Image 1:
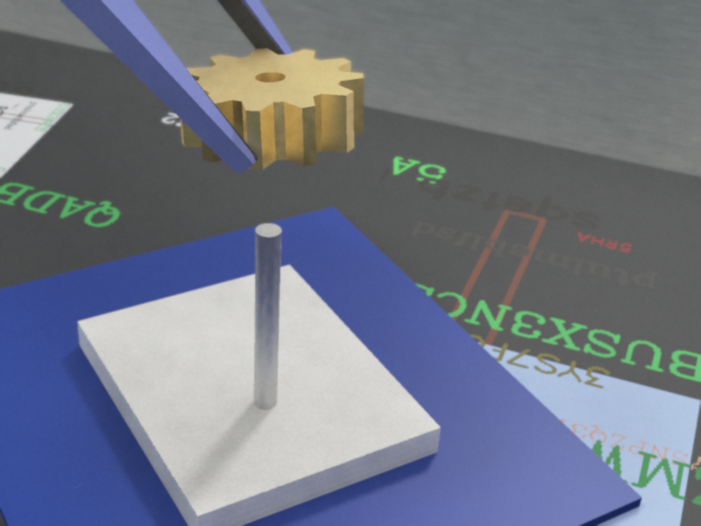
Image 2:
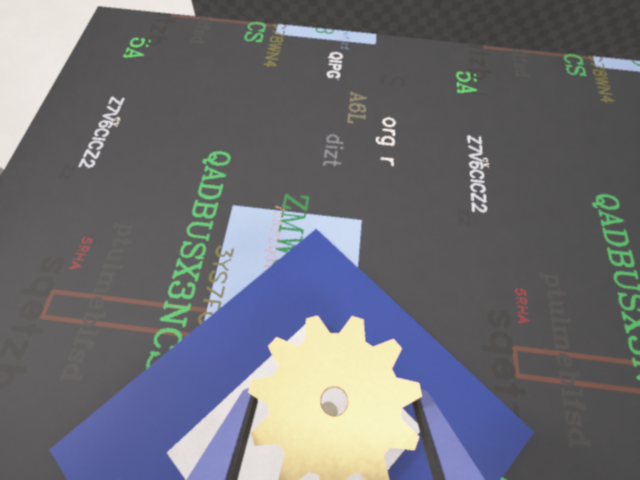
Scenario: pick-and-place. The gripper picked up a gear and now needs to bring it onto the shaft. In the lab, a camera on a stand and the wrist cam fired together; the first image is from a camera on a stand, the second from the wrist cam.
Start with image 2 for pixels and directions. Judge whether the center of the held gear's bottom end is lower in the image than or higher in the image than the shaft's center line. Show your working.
Bottom at (334, 401), shaft at (328, 411)
Gap along the axis ≈ 28.1 mm
Pushed straight on, it lands at (329, 409)
Its miss has a component of 2.4 px up in the image
Scale that way ≈ 3.15 px/mm
Offset = 2.4 / 3.15 = 0.8 mm
So: Higher
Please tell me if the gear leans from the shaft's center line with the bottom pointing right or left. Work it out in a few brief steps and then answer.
Bottom at (334, 401)
10 mm back along its center line: (334, 401)
If it were straight, that would be at (336, 397)
The difference has a component of 2.4 px left
At about 3.83 px/mm, that's 2.4 / 3.83 = 0.6 mm
Its back end leans asin(0.6 / 10) = 3° that way, so its bottom points right
So: Right
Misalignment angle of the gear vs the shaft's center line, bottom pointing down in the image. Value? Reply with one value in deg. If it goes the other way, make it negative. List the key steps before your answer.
Bottom at (334, 401)
10 mm back along its center line: (334, 401)
If it were straight, that would be at (336, 397)
The difference has a component of 3.3 px down in the image
At about 4.11 px/mm, that's 3.3 / 4.11 = 0.8 mm
Its back end leans asin(0.8 / 10) = 5° that way, so its bottom points up in the image
So: -5
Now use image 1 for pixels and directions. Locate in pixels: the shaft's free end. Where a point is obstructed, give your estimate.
(268, 230)
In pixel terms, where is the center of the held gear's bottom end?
(272, 132)
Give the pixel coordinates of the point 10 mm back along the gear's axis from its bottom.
(271, 93)
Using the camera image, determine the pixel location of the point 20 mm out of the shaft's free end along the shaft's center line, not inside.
(269, 161)
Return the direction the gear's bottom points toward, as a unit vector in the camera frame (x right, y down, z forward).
[0.01, 0.88, 0.48]
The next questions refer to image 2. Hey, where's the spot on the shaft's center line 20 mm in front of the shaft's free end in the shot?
(331, 406)
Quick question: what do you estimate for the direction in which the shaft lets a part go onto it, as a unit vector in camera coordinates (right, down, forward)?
[-0.03, 0.45, 0.89]
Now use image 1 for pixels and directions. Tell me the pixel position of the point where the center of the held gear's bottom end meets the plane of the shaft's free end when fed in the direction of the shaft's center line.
(270, 231)
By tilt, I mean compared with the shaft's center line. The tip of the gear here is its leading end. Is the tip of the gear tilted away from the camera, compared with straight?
No
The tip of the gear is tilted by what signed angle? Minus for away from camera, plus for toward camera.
+5°
